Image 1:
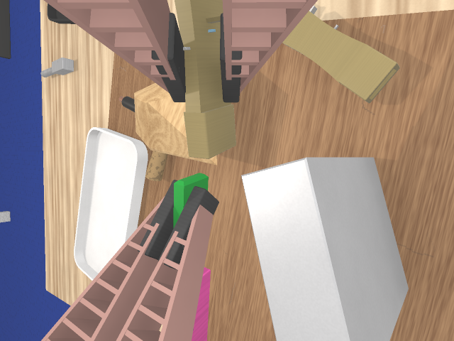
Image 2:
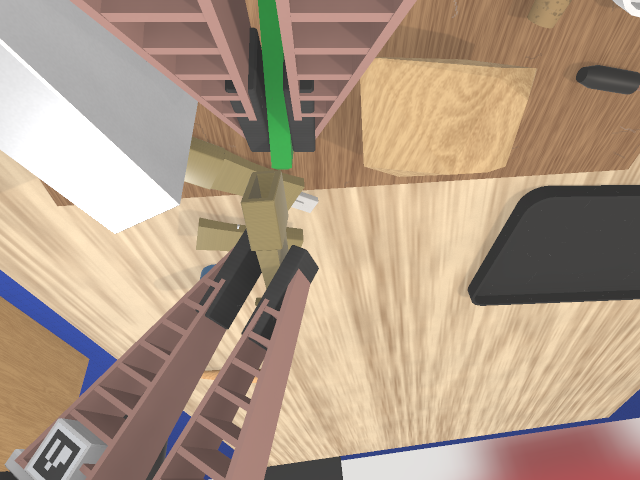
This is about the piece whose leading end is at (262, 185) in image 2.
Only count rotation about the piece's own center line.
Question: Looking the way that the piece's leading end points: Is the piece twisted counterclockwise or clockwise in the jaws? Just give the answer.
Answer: Clockwise

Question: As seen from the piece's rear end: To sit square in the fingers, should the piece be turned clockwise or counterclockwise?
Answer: Counterclockwise

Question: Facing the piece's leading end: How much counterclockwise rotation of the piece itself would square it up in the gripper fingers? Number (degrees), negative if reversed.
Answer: -31
